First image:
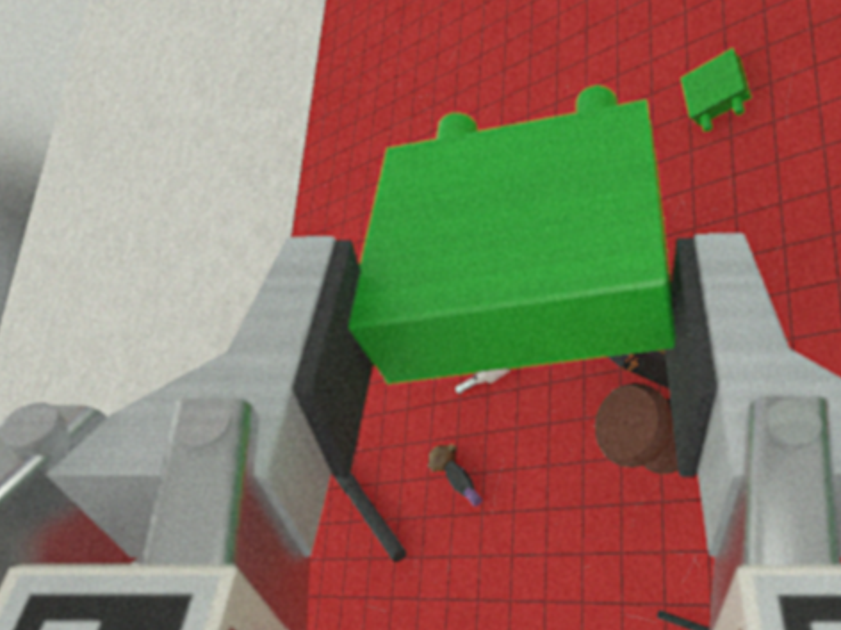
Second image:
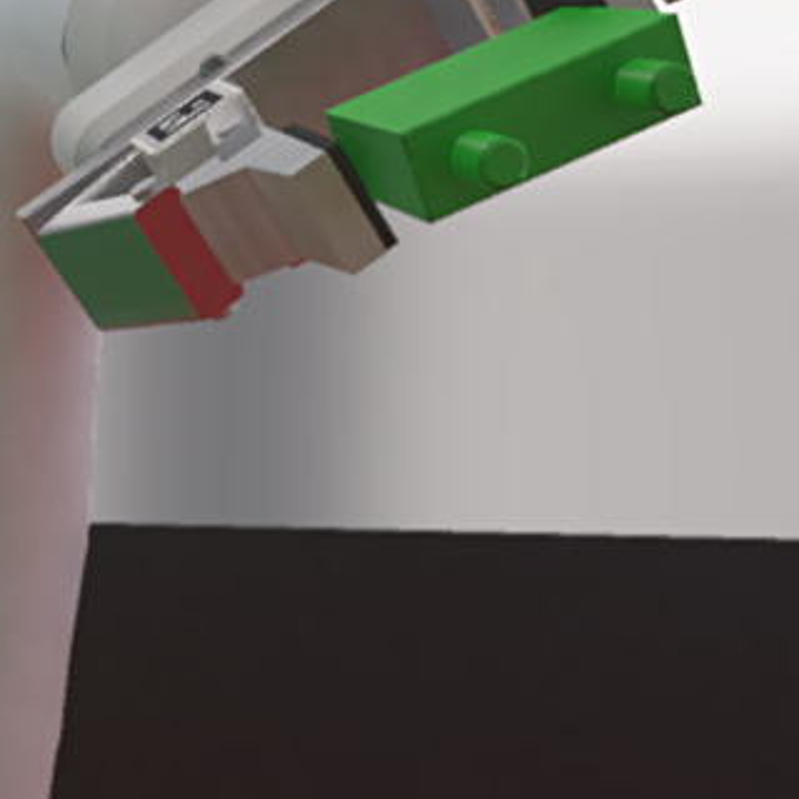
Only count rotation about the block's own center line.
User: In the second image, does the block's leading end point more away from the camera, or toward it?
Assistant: Toward
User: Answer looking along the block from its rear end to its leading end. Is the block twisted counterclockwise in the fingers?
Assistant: Yes
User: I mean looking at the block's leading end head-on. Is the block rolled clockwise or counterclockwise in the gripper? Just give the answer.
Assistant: Clockwise
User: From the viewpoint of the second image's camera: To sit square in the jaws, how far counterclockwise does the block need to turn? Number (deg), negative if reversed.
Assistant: +11.8
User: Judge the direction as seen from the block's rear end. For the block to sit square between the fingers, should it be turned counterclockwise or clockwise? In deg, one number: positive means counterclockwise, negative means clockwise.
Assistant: -11.8
